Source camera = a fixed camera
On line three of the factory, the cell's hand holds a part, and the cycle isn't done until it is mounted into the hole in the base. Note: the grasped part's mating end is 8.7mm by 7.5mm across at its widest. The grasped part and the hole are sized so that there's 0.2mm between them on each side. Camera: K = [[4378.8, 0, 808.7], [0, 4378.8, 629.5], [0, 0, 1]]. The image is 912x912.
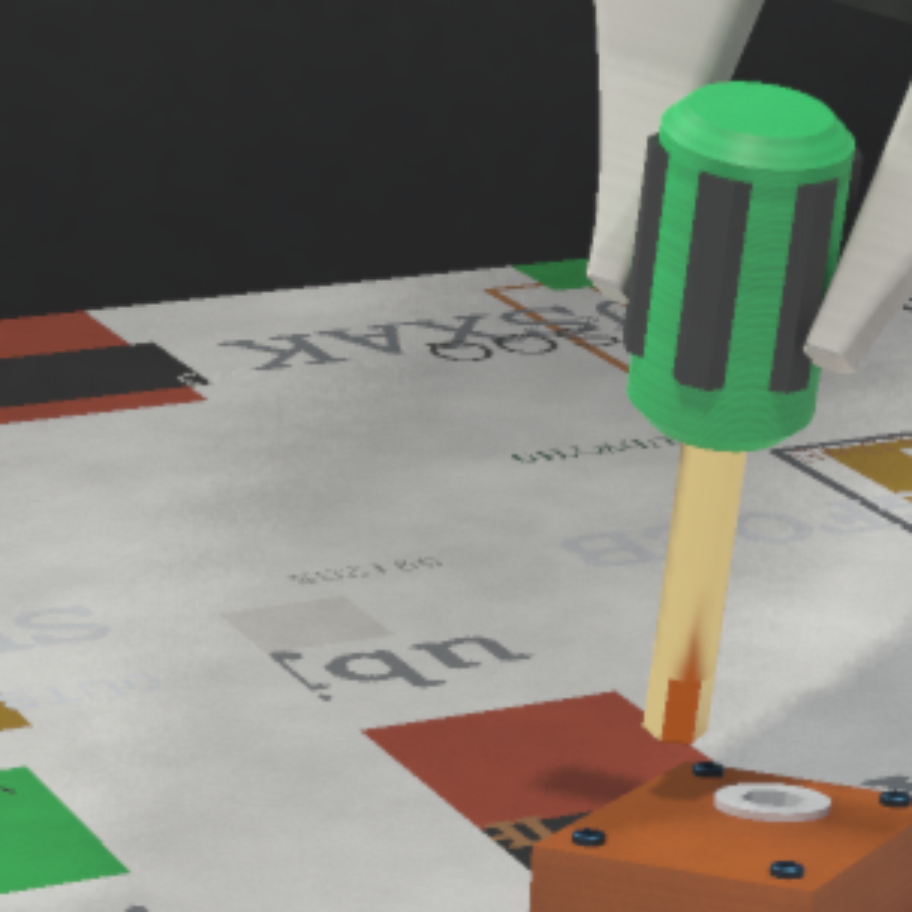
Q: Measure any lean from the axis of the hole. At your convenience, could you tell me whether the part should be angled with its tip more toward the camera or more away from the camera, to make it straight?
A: Toward
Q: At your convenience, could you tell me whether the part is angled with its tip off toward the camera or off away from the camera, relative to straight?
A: Away
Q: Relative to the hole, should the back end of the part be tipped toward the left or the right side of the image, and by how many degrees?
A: Toward the left side, 4.1 degrees
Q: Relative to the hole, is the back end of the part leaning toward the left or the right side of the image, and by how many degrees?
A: Toward the right side, 4.1 degrees
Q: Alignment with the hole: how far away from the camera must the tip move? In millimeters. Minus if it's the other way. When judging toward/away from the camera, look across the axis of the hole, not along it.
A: 2
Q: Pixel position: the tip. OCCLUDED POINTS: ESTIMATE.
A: (674,731)
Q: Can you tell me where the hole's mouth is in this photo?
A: (773,798)
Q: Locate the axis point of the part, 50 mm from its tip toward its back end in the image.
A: (721,393)
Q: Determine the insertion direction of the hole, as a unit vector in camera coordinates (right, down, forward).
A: [-0.06, 0.97, 0.21]
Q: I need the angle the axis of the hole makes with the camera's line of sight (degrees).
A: 75.4°
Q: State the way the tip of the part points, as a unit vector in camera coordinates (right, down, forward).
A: [-0.13, 0.88, 0.46]
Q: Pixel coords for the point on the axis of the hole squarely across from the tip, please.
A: (777,734)
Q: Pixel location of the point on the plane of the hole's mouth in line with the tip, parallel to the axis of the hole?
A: (670,795)
